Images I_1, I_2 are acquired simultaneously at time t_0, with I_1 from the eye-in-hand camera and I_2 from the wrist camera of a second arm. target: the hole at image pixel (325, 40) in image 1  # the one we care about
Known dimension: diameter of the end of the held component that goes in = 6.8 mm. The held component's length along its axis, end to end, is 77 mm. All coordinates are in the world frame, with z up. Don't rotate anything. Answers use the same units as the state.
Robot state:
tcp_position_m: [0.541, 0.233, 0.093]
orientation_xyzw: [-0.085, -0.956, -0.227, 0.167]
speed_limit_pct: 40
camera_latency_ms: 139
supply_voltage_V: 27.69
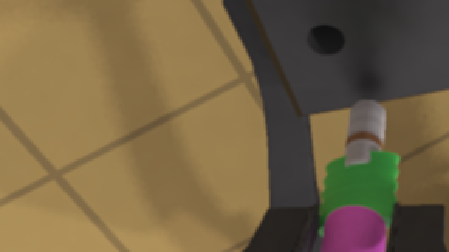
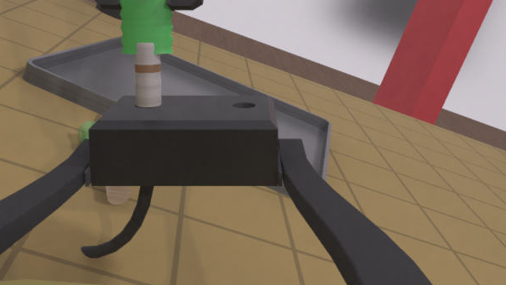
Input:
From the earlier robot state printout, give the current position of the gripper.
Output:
[0.541, 0.233, 0.093]

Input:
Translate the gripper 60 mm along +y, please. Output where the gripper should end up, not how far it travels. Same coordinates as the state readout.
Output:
[0.541, 0.293, 0.093]
